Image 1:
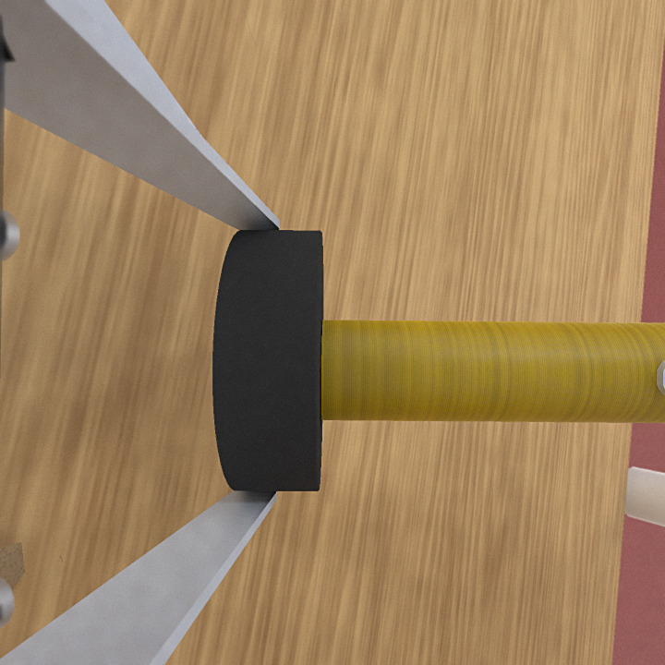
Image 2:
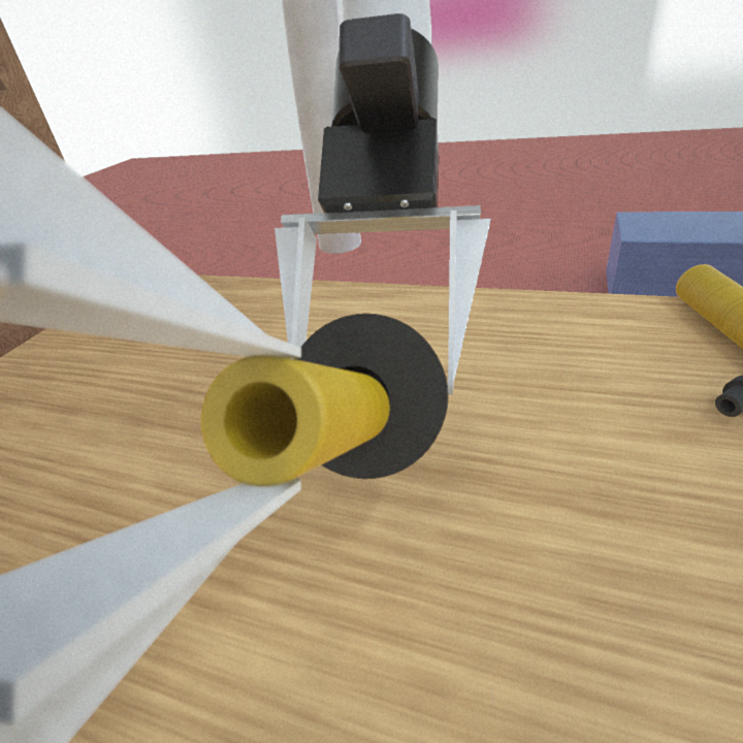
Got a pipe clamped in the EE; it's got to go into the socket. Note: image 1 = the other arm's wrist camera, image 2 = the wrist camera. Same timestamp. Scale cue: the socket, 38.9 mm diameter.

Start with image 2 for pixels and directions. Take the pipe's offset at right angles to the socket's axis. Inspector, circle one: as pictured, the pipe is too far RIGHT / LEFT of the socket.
Right
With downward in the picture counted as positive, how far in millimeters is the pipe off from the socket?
+2.9 mm
